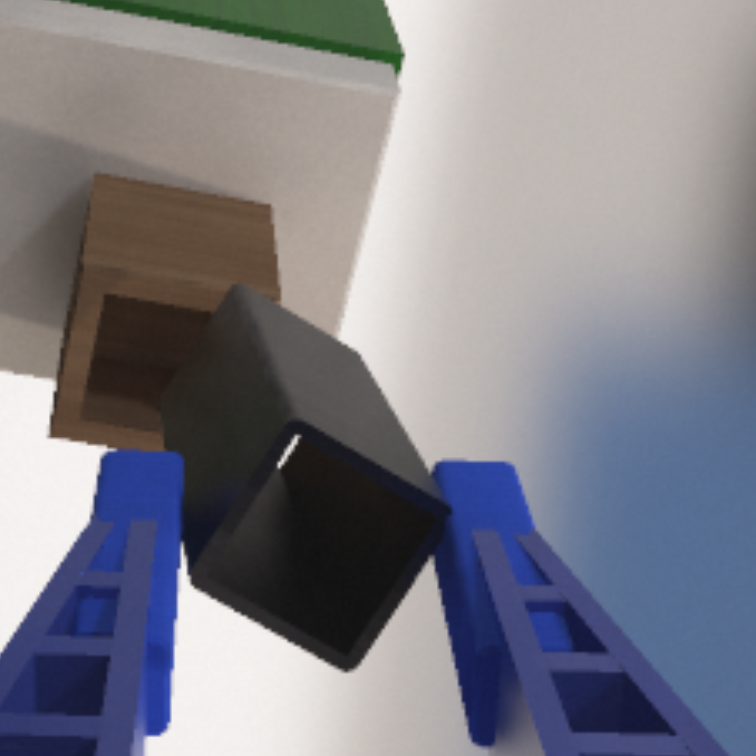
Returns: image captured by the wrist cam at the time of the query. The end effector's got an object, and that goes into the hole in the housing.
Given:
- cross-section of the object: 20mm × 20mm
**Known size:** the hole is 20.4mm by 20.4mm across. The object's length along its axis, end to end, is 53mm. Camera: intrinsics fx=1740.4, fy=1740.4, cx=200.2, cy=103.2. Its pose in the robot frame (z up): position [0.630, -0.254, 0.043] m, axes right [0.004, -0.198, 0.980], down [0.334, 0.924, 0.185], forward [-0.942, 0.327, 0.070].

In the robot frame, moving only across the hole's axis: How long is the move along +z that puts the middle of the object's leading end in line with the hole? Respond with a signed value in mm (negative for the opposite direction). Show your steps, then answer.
Move right ≈ -13.1 mm, along [0.00, -0.21, 0.98]
Move to the far side ≈ 9.0 mm, along [0.00, 0.98, 0.21]
z: -13.1 × 0.98 + 9.0 × 0.21 = -10.9 mm
So: -10.9
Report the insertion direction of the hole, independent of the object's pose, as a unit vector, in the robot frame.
[-1.00, 0.00, 0.00]
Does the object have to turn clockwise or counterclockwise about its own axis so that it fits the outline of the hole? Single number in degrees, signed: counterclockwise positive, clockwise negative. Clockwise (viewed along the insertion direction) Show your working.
Across its tip, its midline runs from (218, 447) to (301, 317)
Matched to the hole, that would run from (244, 456) to (274, 308)
So it's rolled about 21° clockwise
So: 21
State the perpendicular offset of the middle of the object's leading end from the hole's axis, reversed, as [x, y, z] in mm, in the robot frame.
[0.0, 11.6, -10.8]
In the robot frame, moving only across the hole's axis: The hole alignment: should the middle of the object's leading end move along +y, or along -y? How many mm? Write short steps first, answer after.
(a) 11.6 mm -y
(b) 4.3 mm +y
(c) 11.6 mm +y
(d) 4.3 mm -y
Move right ≈ -13.1 mm, along [0.00, -0.21, 0.98]
Move to the far side ≈ 9.0 mm, along [0.00, 0.98, 0.21]
y: -13.1 × -0.21 + 9.0 × 0.98 = 11.6 mm
So: c
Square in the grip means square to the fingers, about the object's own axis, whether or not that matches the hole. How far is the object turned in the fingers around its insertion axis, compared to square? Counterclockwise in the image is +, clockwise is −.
-31°
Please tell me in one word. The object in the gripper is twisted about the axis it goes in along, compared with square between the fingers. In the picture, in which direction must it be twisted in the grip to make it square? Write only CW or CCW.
CCW
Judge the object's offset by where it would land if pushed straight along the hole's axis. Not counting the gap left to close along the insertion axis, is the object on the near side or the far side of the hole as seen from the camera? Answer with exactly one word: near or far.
near
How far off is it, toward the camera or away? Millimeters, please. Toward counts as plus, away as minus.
+9.0 mm
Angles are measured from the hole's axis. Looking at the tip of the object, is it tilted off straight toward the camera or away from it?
Away
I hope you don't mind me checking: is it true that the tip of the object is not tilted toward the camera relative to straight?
Yes
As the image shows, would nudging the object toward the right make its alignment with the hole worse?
Yes
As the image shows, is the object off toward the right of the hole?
Yes
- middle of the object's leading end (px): (259, 382)
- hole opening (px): (162, 369)
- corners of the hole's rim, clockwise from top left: (104, 292), (248, 318), (218, 444), (79, 419)
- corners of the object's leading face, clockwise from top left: (235, 278), (366, 356), (283, 484), (152, 409)
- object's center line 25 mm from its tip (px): (285, 450)
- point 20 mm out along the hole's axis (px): (160, 442)
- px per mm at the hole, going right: 7.1
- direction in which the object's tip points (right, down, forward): [-0.08, -0.15, 0.99]
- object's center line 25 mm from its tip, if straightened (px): (267, 488)
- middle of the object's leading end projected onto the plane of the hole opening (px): (254, 310)
